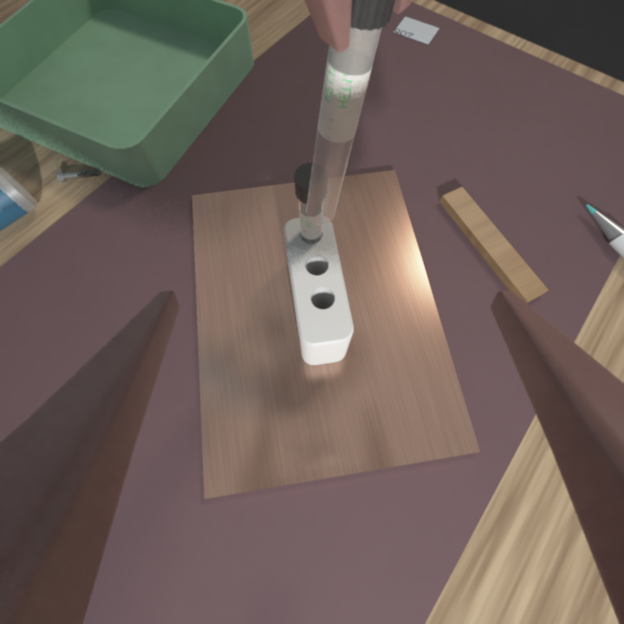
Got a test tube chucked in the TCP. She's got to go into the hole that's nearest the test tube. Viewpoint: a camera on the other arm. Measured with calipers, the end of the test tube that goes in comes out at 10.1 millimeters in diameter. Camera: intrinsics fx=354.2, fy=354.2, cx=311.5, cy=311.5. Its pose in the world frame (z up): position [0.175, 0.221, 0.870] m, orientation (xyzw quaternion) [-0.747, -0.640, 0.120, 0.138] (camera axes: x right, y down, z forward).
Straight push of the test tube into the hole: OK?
Not yet. Tilt the test tube's upper end 6 degrees to the left and 4 degrees nearer to the camera, pivoting on its lower end. Shift the test tube 1 mm to the left and 1 mm further from the camera. Then guide it straight in.
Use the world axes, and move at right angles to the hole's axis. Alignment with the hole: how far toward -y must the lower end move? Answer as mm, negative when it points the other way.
0
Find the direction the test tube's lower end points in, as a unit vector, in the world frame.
[0.05, -0.12, -0.99]
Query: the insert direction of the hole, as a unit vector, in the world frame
[0.00, 0.00, -1.00]
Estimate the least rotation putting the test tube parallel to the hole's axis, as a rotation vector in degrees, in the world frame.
[7, 3, 0]
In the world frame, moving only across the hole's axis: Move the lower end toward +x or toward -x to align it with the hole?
-x
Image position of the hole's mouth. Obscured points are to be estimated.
(316, 265)
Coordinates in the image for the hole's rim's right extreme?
(328, 265)
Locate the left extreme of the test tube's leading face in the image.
(307, 213)
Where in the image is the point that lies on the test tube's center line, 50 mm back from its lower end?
(348, 66)
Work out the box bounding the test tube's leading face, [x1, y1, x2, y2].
[307, 204, 332, 225]
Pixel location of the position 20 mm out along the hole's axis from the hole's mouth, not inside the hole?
(317, 241)
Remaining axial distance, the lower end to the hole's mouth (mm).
39 mm
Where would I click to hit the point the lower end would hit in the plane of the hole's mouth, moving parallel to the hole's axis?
(318, 267)
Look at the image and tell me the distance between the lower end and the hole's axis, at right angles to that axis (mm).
1 mm
